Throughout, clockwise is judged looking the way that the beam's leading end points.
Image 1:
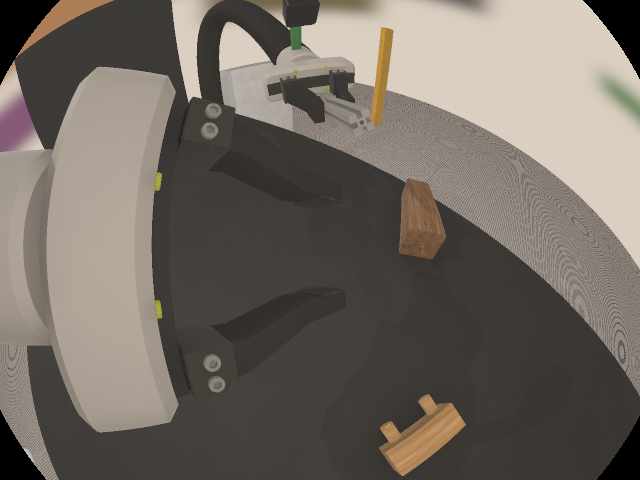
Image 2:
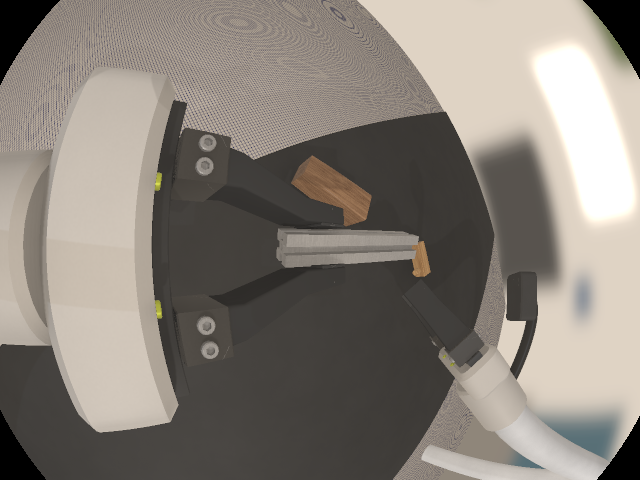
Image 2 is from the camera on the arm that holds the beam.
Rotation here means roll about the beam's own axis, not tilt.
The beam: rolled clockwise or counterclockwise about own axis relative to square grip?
Clockwise

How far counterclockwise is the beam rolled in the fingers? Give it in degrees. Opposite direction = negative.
-17
